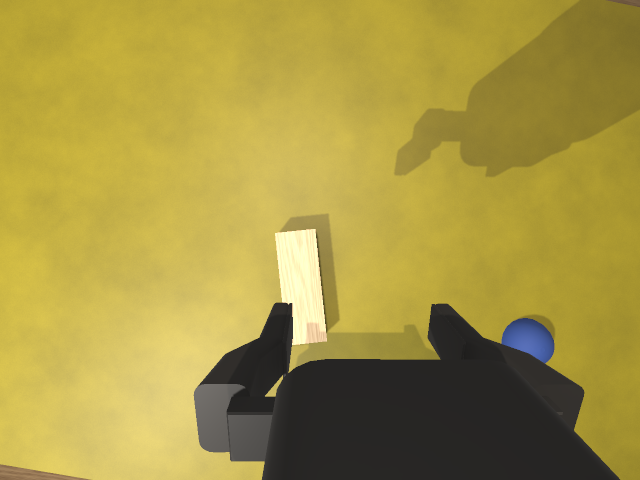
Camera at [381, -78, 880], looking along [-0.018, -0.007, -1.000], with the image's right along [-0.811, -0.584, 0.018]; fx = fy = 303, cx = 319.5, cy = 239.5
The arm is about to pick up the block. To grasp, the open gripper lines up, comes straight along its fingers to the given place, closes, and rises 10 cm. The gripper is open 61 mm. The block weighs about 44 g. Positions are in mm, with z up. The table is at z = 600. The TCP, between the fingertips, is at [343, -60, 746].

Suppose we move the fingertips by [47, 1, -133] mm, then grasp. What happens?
It's held firmly, and lifts cleanly.

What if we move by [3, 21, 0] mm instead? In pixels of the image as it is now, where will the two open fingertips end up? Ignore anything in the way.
[260, 354] and [397, 355]

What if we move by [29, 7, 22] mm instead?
[214, 306] and [378, 307]
